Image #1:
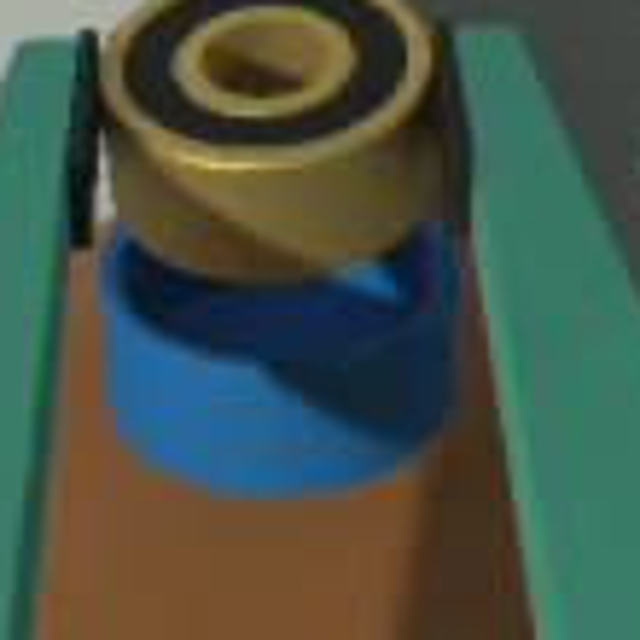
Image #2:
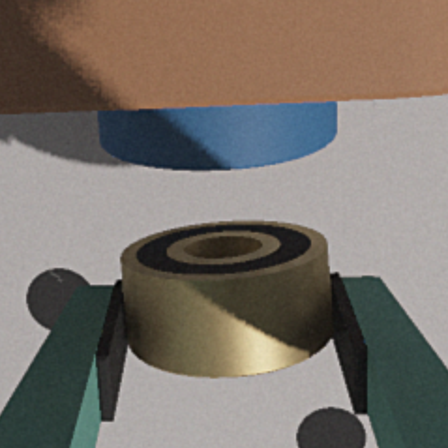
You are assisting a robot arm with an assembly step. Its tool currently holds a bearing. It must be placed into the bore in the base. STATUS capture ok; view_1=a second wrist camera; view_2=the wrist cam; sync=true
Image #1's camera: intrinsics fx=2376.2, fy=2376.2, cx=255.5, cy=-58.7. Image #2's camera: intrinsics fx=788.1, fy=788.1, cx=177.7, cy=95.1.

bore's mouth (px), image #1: [276, 259]
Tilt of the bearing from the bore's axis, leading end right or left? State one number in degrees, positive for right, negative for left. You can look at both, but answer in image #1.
+2
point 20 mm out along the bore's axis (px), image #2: [224, 290]
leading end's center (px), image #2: [223, 246]
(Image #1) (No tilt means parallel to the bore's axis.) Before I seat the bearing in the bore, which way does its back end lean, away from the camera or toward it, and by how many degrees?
Toward the camera, by 7 degrees.
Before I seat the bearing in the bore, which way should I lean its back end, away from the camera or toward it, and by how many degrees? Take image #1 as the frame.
Away from the camera, by 7 degrees.
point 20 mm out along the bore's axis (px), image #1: [269, 32]
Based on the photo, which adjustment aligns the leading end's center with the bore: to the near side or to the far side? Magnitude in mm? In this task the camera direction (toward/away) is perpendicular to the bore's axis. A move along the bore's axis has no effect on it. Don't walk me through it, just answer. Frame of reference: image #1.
5.9 mm to the far side
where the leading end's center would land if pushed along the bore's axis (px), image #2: [218, 149]
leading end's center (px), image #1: [273, 171]
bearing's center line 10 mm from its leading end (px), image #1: [264, 62]
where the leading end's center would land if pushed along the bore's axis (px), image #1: [277, 304]
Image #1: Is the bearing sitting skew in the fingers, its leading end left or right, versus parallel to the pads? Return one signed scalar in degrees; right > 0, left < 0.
+2
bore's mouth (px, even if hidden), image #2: [217, 135]
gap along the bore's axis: 11.7 mm
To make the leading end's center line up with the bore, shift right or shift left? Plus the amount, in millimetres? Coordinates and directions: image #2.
0.0 mm
